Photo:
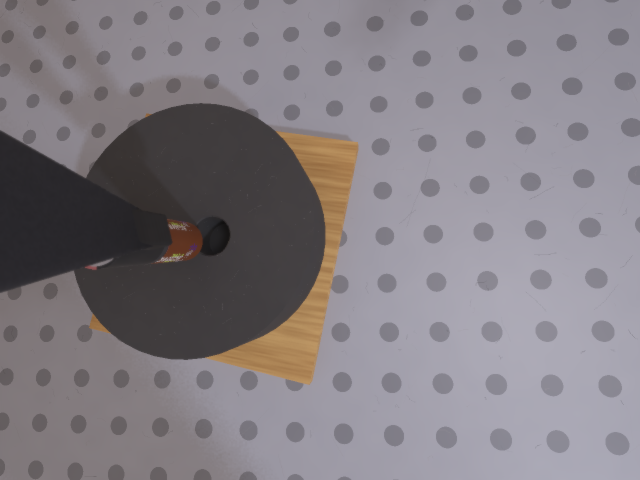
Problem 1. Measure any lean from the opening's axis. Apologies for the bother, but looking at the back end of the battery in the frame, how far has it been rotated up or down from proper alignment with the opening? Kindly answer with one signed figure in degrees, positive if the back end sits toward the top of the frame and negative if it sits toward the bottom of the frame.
-5°

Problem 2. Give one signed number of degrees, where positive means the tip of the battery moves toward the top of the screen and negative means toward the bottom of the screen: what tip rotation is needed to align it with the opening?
-5

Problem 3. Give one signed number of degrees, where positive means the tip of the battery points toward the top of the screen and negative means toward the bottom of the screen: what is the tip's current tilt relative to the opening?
5

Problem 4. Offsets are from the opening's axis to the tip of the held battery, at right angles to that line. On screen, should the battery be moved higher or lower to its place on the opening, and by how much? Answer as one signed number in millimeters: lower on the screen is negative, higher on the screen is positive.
+6 mm

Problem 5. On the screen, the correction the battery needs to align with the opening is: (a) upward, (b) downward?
(a) upward

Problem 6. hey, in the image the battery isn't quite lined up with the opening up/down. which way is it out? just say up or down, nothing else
down

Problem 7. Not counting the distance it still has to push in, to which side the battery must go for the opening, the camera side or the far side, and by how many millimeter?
To the camera side, 10 mm.

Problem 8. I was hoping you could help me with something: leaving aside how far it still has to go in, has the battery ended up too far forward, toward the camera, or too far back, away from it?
back

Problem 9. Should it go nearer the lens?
Yes

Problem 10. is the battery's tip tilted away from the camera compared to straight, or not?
yes

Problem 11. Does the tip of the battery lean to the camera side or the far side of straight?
It leans to the far side, by 9°.
